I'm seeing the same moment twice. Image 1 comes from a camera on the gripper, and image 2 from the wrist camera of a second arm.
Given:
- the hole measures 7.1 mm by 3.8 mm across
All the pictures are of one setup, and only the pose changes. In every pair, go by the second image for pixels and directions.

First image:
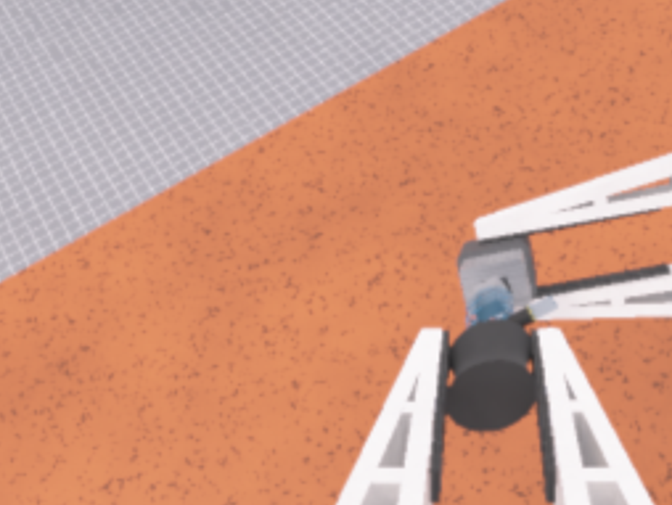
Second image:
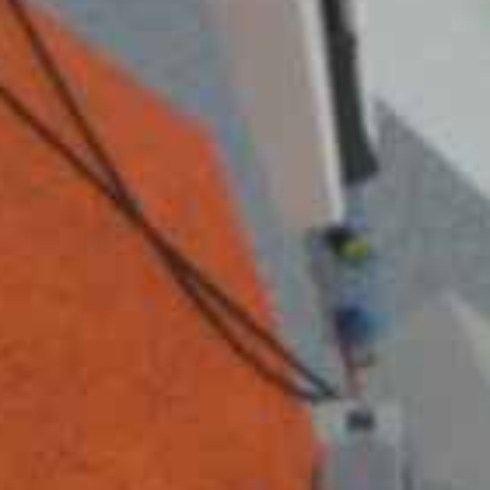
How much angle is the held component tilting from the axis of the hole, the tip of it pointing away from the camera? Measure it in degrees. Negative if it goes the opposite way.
2
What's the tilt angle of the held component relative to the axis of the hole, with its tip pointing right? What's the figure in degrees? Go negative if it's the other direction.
10
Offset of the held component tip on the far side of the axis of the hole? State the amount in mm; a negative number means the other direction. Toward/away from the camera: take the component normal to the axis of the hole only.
0.9
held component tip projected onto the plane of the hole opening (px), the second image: [368, 417]

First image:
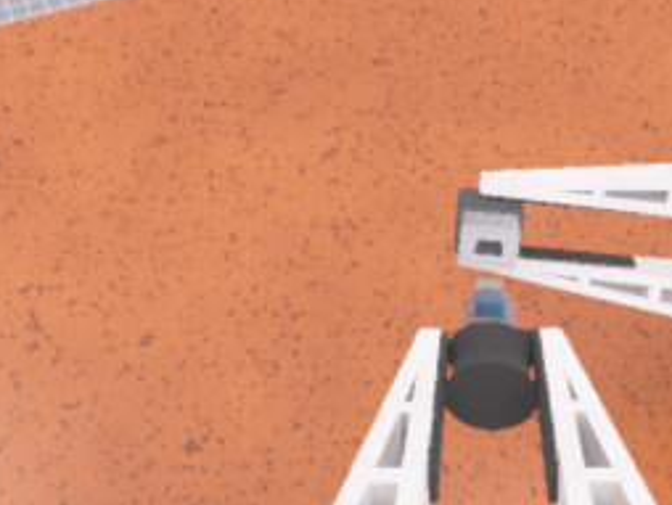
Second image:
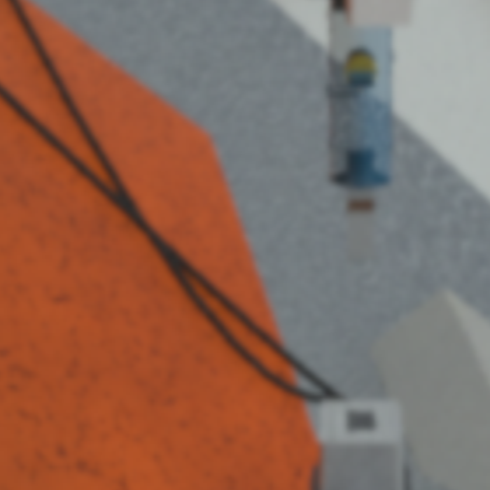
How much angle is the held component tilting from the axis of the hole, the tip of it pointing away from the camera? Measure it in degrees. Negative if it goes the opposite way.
0
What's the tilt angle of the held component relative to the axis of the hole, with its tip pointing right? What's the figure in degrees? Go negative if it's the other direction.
0
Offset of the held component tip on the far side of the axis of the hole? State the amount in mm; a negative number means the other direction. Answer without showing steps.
0.1
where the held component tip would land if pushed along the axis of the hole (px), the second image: [359, 420]

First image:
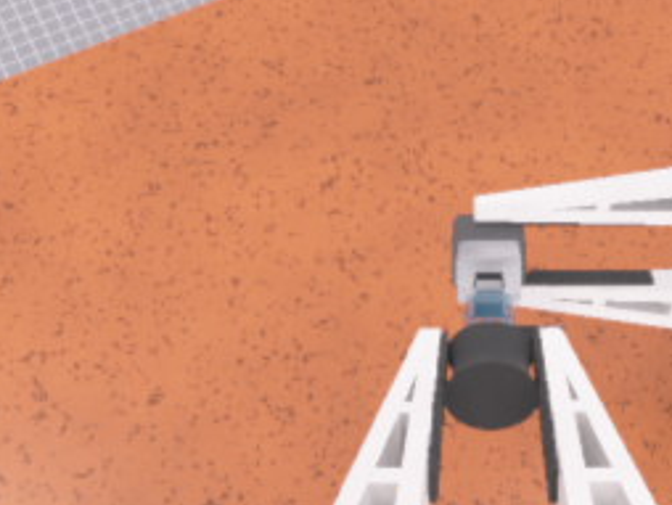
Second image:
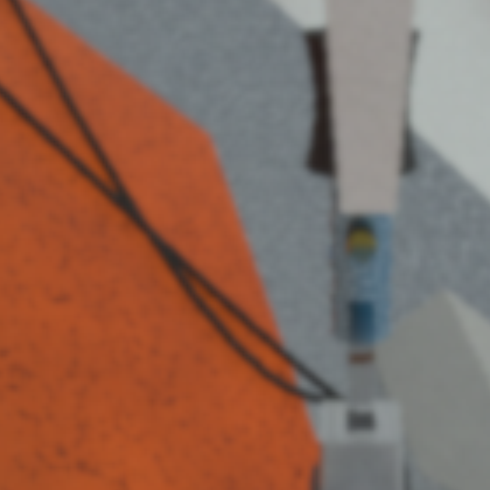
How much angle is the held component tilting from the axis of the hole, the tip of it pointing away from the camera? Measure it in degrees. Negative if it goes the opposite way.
0
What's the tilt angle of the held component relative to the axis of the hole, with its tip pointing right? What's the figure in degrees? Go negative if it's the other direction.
0
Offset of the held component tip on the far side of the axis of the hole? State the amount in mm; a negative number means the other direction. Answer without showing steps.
0.0
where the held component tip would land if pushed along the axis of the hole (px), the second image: [360, 420]
